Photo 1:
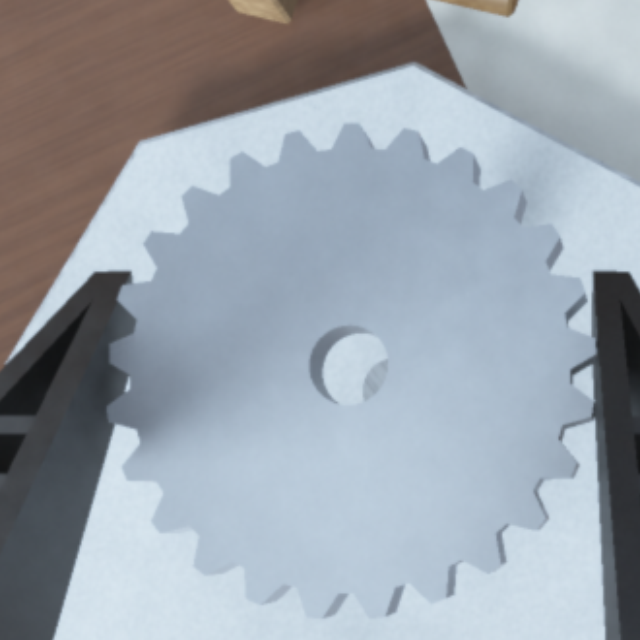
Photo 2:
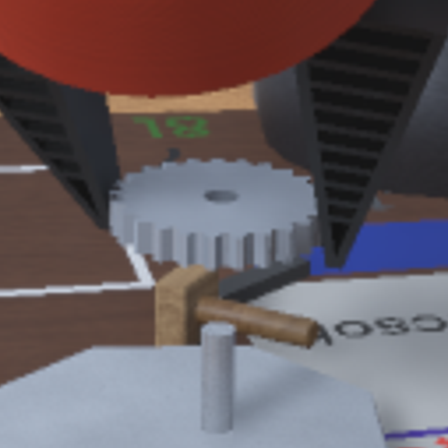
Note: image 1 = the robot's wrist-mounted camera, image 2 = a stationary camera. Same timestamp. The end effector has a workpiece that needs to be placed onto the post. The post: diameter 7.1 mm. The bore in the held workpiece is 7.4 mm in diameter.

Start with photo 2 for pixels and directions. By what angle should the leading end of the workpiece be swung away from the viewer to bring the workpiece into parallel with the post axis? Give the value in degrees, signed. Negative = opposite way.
0

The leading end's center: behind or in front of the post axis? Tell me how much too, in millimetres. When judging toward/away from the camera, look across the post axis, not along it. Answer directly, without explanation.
0 mm

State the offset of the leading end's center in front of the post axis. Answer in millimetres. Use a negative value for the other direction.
0
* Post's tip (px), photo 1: (394,390)
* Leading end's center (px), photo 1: (360,371)
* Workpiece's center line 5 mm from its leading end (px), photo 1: (352,367)
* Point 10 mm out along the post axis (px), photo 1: (381,383)
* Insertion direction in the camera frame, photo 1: [0.06, 0.19, 0.98]
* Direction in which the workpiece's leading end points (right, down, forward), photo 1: [0.06, 0.19, 0.98]
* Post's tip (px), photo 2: (218,329)
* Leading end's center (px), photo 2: (220,227)
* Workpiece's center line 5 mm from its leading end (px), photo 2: (221,205)
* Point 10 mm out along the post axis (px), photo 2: (219,287)
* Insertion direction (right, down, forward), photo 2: [-0.10, 0.91, 0.41]
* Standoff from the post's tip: 24 mm
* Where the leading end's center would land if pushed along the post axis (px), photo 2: (218,329)
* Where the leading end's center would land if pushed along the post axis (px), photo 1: (394,389)

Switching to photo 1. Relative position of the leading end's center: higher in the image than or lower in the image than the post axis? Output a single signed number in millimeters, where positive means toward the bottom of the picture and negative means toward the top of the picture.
0
